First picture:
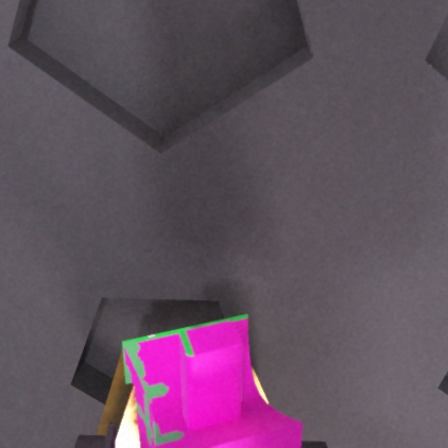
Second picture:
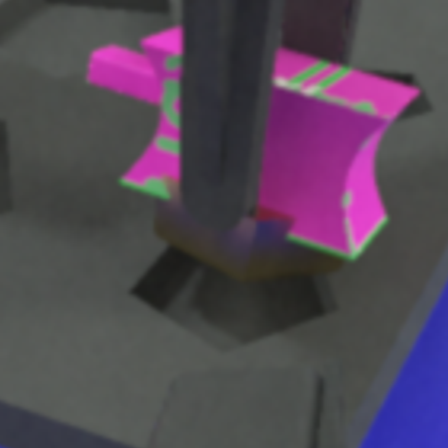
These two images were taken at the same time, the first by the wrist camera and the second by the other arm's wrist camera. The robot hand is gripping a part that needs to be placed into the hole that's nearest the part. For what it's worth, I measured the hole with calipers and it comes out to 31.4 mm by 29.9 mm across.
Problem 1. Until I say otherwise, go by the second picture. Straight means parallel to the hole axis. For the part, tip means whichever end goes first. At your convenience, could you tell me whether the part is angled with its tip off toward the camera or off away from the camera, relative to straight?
Toward
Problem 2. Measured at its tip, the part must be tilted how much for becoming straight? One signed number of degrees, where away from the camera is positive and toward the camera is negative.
+14°
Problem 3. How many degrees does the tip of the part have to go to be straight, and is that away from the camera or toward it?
14°, away from the camera
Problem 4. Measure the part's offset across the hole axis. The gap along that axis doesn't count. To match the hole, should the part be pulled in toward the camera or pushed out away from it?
Pulled in
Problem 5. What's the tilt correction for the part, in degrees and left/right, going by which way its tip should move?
11° right
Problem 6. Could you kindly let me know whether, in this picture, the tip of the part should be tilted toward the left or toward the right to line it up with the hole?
The tip should be tilted toward the right.
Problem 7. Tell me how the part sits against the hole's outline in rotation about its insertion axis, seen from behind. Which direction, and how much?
Counterclockwise, 3 degrees
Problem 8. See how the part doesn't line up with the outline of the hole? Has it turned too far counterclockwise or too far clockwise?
counterclockwise
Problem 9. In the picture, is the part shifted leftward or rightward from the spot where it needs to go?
It's shifted rightward.
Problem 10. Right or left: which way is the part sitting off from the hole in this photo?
right
